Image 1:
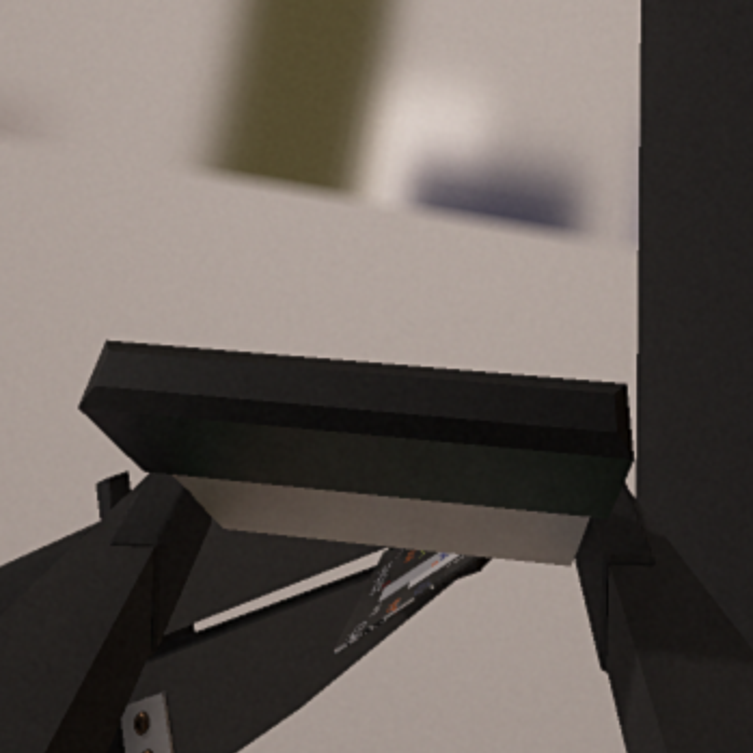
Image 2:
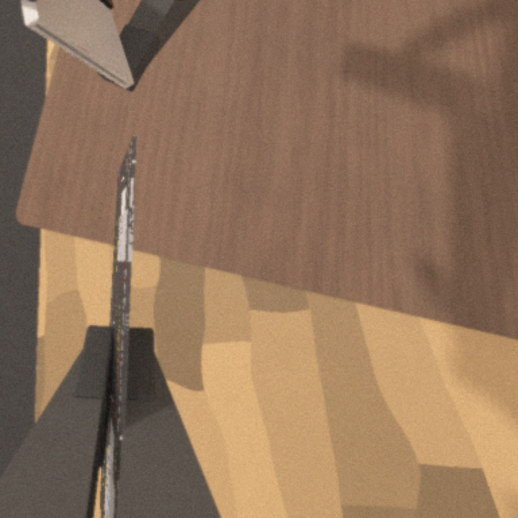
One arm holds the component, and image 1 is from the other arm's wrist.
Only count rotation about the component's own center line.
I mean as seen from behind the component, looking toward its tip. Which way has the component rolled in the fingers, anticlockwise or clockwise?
clockwise
